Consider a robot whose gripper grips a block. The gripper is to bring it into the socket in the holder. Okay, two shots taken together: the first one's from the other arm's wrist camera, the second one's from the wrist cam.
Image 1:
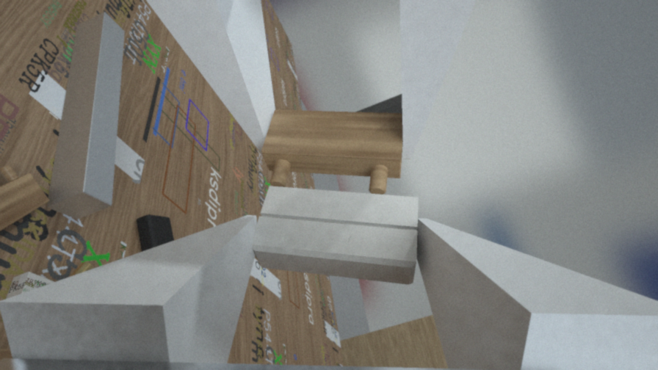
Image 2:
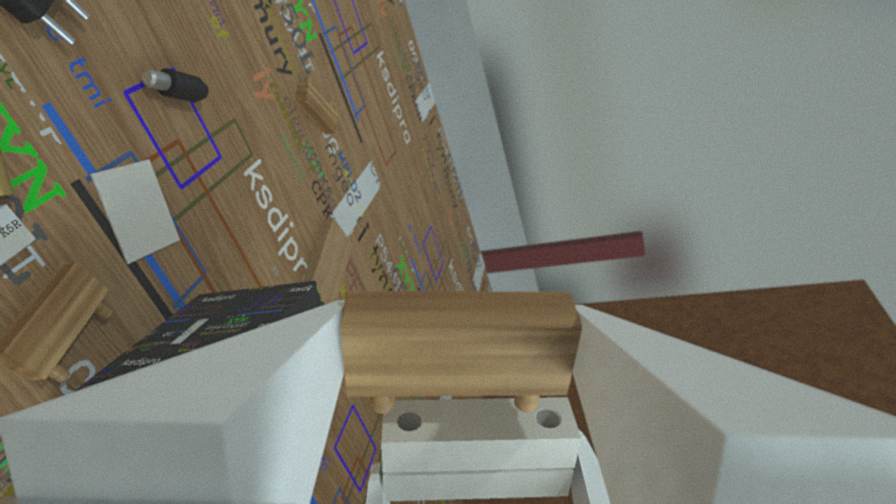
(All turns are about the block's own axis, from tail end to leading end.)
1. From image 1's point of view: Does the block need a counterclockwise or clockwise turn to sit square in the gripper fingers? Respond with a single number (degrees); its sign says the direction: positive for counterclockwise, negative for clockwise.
3

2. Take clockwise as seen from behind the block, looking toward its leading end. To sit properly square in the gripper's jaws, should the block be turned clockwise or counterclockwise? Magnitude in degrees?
Clockwise, 3 deg

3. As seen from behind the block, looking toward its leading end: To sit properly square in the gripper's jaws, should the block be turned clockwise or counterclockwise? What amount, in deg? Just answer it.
Clockwise, 3 deg

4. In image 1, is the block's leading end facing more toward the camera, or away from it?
Toward
